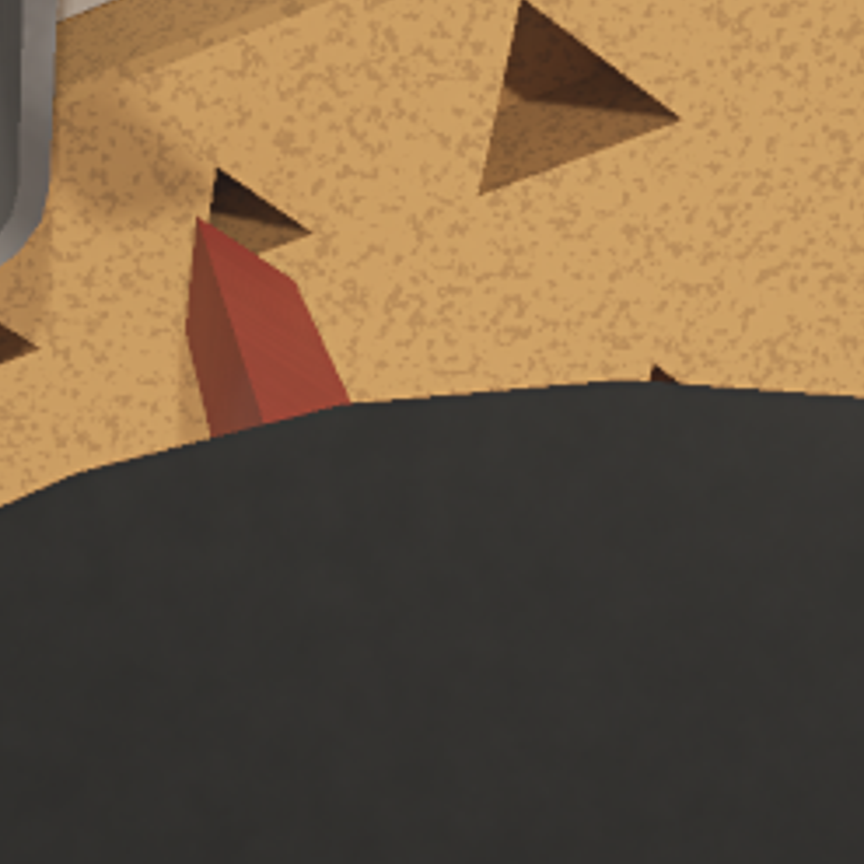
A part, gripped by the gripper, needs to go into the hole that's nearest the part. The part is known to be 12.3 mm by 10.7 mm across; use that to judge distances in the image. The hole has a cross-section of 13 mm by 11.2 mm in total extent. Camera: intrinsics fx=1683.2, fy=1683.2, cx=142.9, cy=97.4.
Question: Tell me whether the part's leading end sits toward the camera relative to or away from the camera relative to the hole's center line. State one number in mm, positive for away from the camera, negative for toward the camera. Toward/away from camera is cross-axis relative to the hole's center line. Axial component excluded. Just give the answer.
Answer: 2.3
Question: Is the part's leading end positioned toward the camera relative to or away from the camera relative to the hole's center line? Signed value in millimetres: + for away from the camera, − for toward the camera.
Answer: 2.3
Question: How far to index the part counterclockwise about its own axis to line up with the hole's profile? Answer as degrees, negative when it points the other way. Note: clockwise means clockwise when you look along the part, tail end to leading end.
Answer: -2
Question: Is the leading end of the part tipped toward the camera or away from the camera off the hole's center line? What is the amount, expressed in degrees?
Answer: 10 degrees away
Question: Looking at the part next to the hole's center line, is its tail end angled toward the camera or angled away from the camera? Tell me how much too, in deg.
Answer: 10 degrees toward
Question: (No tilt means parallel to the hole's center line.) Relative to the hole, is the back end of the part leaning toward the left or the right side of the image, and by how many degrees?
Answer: Toward the right side, 5 degrees
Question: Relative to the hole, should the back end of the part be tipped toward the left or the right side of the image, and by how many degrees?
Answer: Toward the left side, 5 degrees
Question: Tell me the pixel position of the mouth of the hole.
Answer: (243, 225)
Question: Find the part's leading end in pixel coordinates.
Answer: (225, 275)
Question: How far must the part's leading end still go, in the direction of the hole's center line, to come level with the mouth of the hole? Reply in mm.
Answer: 6.2 mm
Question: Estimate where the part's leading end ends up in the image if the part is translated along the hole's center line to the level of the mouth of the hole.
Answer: (222, 247)
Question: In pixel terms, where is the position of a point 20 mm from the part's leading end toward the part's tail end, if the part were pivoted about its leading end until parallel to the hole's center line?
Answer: (235, 381)
